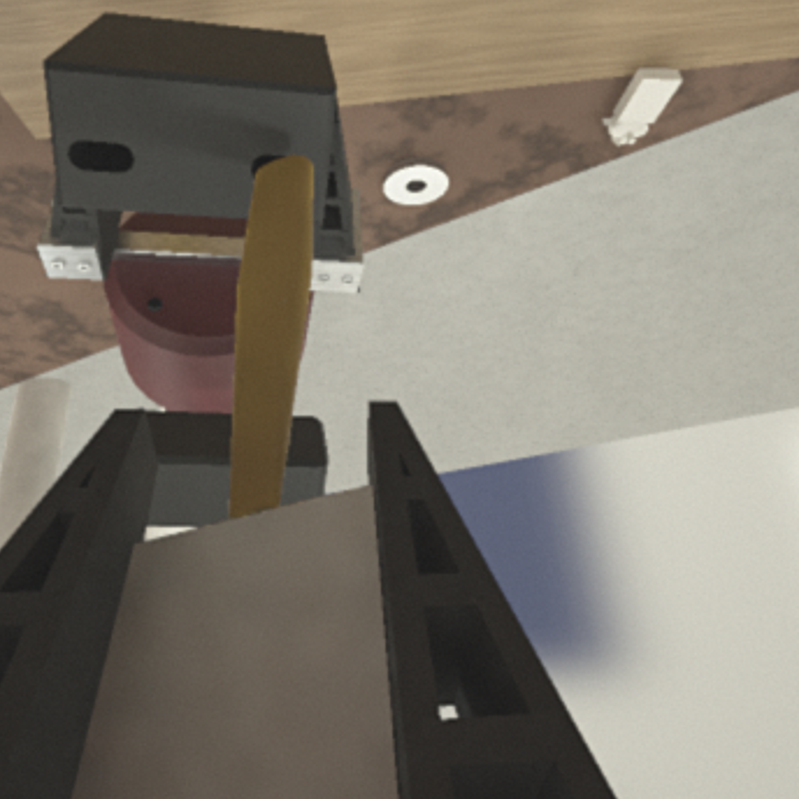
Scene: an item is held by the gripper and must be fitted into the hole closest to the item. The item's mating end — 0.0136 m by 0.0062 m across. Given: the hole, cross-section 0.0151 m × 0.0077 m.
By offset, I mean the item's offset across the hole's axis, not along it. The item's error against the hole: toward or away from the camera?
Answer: Toward
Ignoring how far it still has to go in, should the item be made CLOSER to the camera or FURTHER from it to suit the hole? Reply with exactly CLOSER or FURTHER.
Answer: FURTHER
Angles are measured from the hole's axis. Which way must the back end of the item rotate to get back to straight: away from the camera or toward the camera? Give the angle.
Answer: Toward the camera, 4°
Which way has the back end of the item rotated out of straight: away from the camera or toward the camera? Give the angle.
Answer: Away from the camera, 4°
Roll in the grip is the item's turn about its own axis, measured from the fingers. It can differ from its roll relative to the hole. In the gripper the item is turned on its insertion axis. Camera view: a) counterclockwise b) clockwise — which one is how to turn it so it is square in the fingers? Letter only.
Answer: b
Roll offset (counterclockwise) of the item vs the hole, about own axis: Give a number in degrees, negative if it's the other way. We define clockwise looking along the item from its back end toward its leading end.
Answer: +25
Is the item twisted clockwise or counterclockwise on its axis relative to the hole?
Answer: counterclockwise
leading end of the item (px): (285,164)
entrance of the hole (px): (281,170)
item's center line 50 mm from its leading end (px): (273,297)
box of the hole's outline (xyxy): [251, 154, 312, 185]
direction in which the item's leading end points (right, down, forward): [-0.05, -0.56, 0.83]
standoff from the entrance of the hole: 7 mm
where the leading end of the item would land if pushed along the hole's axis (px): (285,154)
